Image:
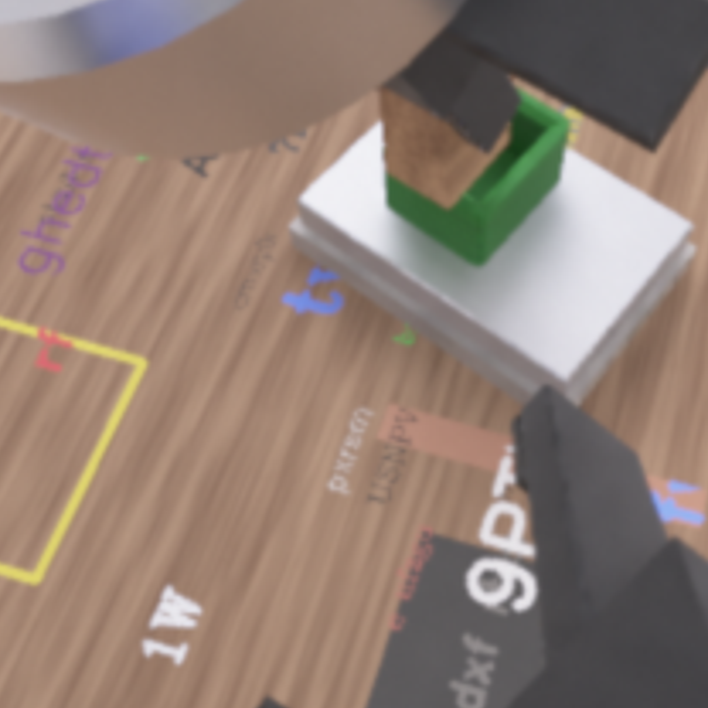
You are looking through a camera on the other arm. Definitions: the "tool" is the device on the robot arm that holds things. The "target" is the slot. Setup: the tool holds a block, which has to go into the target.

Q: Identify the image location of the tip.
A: (446, 156)
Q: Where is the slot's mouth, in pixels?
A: (477, 135)
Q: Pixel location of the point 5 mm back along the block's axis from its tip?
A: (446, 142)
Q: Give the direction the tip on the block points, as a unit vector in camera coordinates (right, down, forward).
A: [-0.04, 0.46, 0.89]
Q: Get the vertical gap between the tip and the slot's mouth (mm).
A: 10.2 mm
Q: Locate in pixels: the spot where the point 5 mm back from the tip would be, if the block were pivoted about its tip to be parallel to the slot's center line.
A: (446, 142)
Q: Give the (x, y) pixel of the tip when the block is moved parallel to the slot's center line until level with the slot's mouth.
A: (446, 183)
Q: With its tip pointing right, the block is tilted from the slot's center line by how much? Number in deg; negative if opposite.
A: 0.0
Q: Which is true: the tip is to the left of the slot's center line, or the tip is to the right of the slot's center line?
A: left
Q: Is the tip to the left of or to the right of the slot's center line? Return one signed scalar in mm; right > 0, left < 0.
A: -7.2
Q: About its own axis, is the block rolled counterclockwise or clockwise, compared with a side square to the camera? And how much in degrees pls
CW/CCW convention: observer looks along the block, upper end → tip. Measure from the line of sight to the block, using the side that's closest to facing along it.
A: clockwise, 34.5 degrees
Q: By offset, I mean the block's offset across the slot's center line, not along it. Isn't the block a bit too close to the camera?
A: Yes
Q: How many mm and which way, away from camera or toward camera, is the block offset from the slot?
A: 14.9 mm toward the camera.
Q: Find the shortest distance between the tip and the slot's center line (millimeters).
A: 16.5 mm
